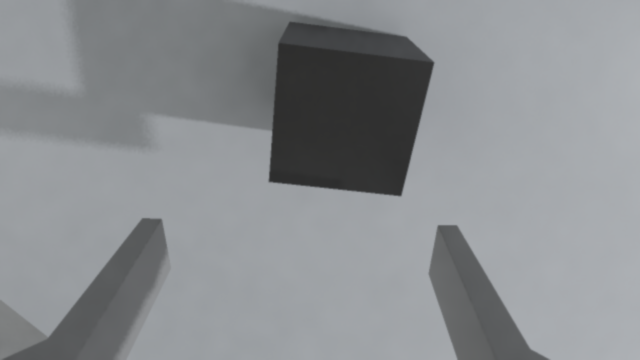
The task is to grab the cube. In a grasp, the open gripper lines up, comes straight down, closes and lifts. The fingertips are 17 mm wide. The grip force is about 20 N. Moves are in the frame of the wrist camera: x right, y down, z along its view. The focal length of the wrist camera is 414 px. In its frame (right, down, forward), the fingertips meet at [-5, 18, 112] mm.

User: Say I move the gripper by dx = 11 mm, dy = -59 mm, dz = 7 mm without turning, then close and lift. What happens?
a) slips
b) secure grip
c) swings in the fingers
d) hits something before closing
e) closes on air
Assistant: b

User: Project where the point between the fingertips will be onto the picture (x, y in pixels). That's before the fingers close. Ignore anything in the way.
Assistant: [337, 40]

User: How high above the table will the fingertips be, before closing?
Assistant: 23 mm
